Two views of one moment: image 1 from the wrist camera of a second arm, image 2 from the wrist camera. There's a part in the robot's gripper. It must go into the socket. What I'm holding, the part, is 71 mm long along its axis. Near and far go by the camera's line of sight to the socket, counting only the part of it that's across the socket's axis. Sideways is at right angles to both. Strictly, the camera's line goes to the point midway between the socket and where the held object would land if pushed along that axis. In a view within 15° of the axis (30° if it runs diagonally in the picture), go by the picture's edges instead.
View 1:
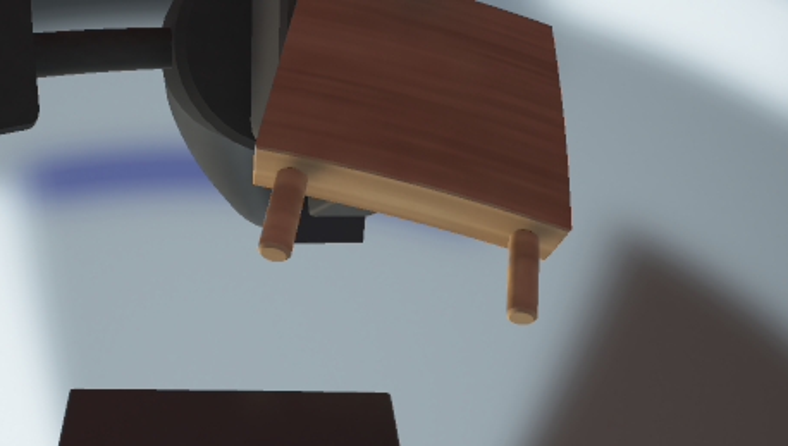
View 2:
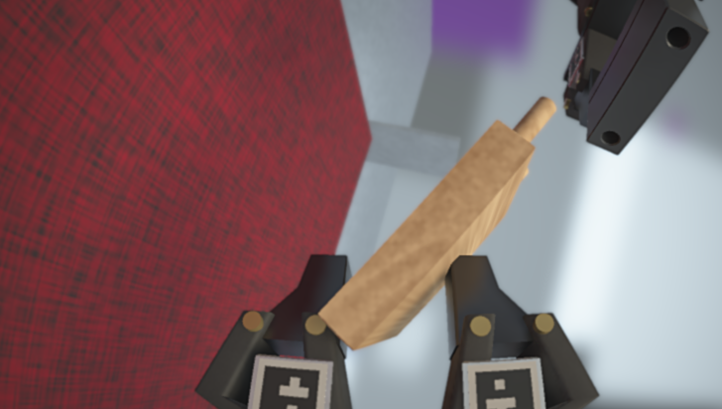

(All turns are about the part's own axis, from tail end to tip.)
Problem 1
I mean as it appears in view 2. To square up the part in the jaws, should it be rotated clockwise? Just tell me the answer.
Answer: yes

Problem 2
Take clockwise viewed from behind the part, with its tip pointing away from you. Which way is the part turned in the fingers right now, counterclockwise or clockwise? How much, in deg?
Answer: 12° counterclockwise

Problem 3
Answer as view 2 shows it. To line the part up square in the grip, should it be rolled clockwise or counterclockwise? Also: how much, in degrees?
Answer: 12° clockwise

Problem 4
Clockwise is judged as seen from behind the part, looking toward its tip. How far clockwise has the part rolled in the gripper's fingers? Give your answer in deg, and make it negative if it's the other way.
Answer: -12
